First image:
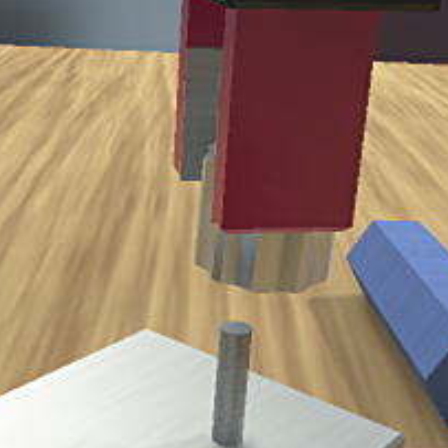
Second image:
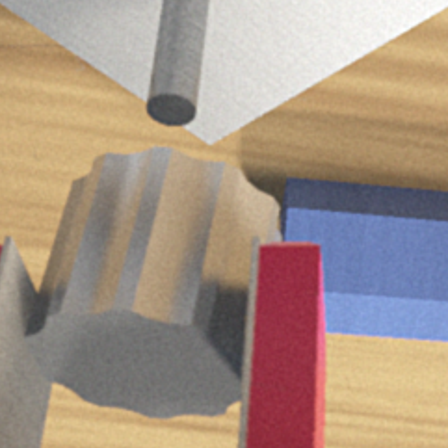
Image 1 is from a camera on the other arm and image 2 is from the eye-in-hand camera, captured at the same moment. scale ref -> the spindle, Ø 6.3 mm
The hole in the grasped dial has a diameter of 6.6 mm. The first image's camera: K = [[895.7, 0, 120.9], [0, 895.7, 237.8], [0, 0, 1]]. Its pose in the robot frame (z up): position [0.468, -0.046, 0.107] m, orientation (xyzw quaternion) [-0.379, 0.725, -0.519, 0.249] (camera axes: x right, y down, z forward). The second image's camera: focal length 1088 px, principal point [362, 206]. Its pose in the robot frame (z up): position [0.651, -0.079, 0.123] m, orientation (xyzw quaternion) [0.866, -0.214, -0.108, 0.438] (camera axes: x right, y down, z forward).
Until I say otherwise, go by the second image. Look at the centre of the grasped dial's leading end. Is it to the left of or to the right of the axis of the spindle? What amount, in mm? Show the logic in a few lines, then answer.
Leading end at [177, 213], spindle at [171, 110]
Gap along the axis ≈ 13.0 mm
Pushed straight on, it lands at [187, 132]
Its miss has a component of 19.4 px to the right
Scale that way ≈ 7.96 px/mm
Offset = 19.4 / 7.96 = 2.4 mm
Answer: right, 2.4 mm

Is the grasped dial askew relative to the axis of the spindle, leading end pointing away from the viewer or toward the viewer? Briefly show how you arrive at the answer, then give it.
If it were straight, the grasped dial would be seen about 55° from end-on
It's seen about 57° from end-on
Its rear end leans 57 - 55 = 2° away from the viewer, so its leading end points toward the viewer
Answer: toward

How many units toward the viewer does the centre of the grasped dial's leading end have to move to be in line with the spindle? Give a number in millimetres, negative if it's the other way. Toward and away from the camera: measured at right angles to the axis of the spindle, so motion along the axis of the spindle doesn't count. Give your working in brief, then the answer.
The second image: leading end at [177, 213], spindle at [171, 110]
The first image: leading end at [260, 262], spindle at [236, 327]
Let g be the gap along the axis, d the offset away from the second image's camera, and s the offset to the right in the second image
s ≈ 2.4 mm
In the second image it looks 12.3 mm out along the axis: 0.76 g + 0.65 d - 0.01 s = 12.3
In the first image it looks 3.6 mm across the axis (right is positive): 1.0 d - 0.08 s = 3.6
Solving: g = 13.0 mm, d = 3.8 mm
Answer: 3.8
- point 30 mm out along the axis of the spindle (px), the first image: [248, 179]
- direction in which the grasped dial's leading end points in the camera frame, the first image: [-0.06, 0.91, 0.42]
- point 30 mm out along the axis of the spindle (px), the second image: [142, 316]
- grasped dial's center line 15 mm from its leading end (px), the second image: [152, 320]
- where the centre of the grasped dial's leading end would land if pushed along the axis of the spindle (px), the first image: [254, 323]

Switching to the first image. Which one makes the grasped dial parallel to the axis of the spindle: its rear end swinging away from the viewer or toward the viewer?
away

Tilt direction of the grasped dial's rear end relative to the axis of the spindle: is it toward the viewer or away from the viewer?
toward

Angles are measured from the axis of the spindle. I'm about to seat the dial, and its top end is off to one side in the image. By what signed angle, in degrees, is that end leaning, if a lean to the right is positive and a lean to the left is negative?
2°

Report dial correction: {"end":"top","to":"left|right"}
{"end":"top","to":"left"}
